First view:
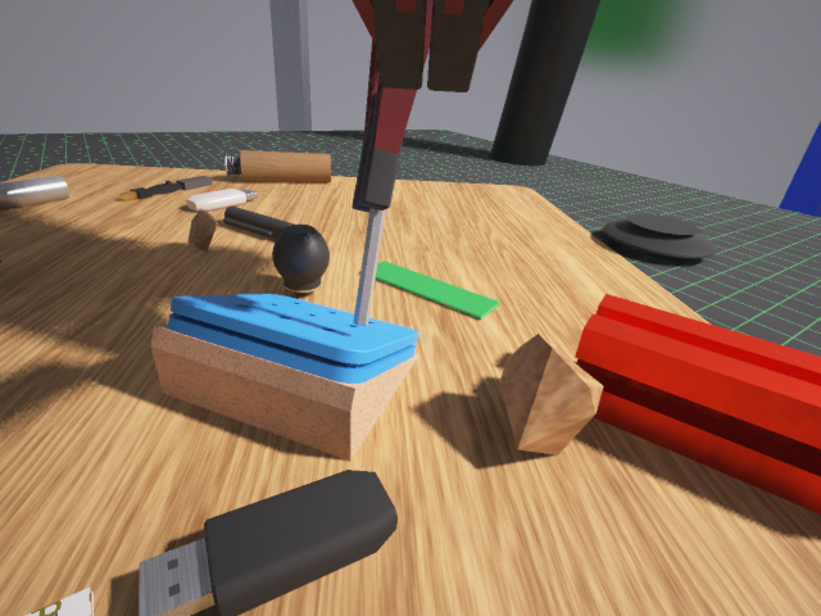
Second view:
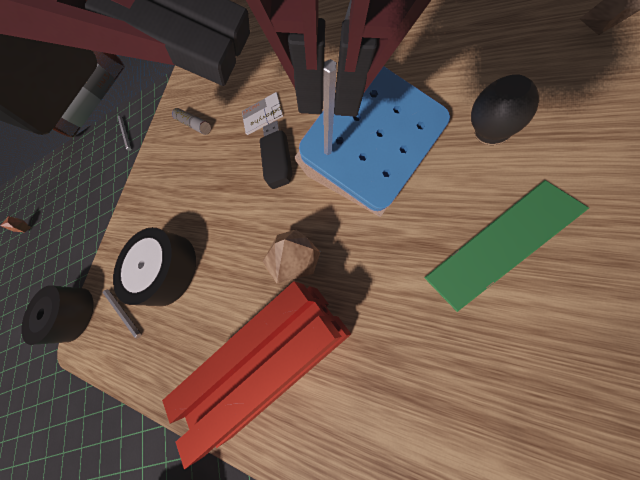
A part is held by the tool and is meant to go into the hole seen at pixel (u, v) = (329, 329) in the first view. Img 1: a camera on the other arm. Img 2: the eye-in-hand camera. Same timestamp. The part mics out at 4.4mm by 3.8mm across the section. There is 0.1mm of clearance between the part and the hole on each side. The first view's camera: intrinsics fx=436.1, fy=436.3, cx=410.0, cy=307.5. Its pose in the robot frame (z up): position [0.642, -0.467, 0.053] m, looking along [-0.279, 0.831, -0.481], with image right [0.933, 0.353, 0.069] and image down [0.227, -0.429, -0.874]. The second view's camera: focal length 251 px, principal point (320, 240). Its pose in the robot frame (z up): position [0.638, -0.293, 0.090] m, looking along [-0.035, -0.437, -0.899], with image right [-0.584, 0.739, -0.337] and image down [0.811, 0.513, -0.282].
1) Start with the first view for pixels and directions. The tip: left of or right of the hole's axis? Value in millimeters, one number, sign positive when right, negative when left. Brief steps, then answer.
Tip at (360, 324), hole at (329, 329)
Gap along the axis ≈ 4.2 mm
Pushed straight in, it lands at (357, 338)
Its miss has a component of 29.4 px right
Scale that way ≈ 3.42 px/mm
Offset = 29.4 / 3.42 = 8.6 mm
Final answer: 8.6

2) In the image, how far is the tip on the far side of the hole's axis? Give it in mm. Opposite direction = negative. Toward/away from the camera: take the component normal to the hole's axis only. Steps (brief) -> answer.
The first view: tip at (360, 324), hole at (329, 329)
The second view: tip at (327, 151), hole at (339, 140)
Let g be the gap along the axis, d the offset away from the first view's camera, and s the offset to the right in the first view
s ≈ 8.6 mm
In the first view it looks 3.1 mm out along the axis: 0.98 g + 0.19 d - 0.01 s = 3.1
In the second view it looks -5.1 mm across the axis (right is positive): 1.0 d - 0.06 s = -5.1
Solving: g = 4.1 mm, d = -4.6 mm
Final answer: -4.6

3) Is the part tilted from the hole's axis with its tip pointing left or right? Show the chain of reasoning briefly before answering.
Tip at (360, 324)
30 mm back along its center line: (376, 220)
If it were straight, that would be at (380, 221)
The difference has a component of 4.8 px left
At about 3.57 px/mm, that's 4.8 / 3.57 = 1.3 mm
Its tail end leans asin(1.3 / 30) = 2° that way, so its tip points right
Final answer: right
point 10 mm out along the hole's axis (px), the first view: (335, 297)
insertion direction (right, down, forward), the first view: [-0.20, 0.97, 0.11]
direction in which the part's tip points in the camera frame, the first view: [-0.16, 0.98, 0.13]
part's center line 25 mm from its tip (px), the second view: (328, 123)
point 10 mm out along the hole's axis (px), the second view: (341, 131)
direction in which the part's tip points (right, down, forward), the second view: [0.02, 0.10, 0.99]
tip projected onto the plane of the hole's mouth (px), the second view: (327, 154)

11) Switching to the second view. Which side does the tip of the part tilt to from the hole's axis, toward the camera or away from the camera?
toward

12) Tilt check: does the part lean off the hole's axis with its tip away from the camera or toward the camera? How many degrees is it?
3 degrees toward
